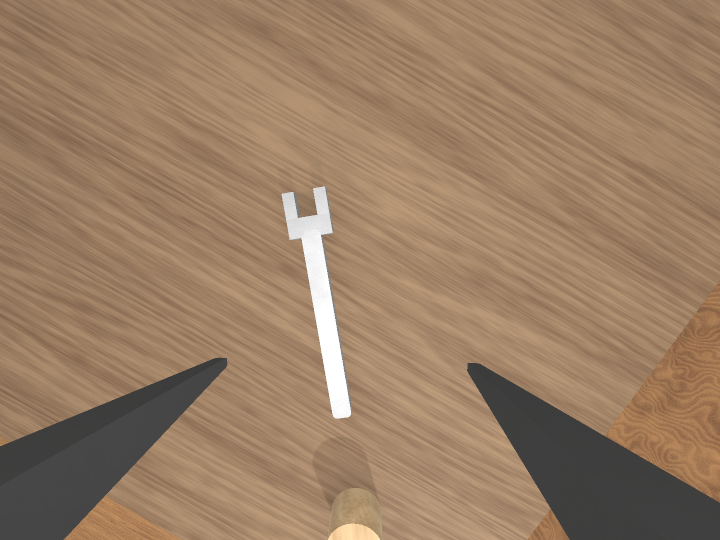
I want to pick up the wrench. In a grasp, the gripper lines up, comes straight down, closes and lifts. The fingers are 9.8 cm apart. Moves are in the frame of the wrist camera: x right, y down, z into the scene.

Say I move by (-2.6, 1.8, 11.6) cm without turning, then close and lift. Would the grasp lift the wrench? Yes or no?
Yes

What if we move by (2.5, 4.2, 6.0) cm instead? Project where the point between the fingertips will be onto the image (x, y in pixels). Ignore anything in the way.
(390, 398)

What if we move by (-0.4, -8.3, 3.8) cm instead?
(341, 188)

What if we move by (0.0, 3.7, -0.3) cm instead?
(344, 461)

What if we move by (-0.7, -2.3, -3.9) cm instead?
(310, 328)

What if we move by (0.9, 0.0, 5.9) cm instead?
(365, 331)

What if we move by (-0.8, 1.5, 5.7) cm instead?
(336, 357)

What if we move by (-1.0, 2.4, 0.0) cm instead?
(320, 422)
